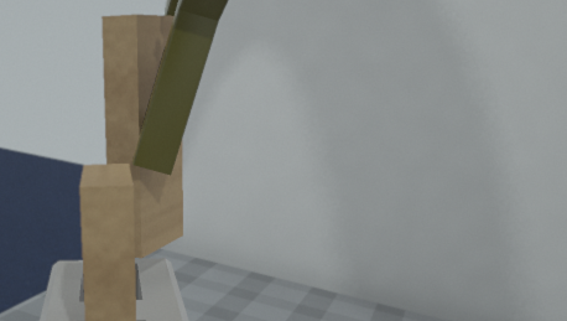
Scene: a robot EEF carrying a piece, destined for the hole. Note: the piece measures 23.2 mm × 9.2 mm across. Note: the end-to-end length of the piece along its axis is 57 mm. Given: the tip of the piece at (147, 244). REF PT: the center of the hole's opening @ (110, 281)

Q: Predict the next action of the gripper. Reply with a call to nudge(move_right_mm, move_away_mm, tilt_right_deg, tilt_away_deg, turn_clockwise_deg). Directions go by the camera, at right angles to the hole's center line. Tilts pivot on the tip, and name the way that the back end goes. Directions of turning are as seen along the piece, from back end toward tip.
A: nudge(-9.8, -3.8, 0, 0, -32)
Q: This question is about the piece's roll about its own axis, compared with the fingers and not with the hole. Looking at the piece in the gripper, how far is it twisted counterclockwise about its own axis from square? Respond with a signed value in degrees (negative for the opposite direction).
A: -32
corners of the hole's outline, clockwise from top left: (82, 264), (137, 263), (142, 299), (78, 301)
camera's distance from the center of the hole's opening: 18.2 cm
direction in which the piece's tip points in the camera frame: [0.03, 0.98, 0.21]
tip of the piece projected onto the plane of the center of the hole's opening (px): (148, 275)
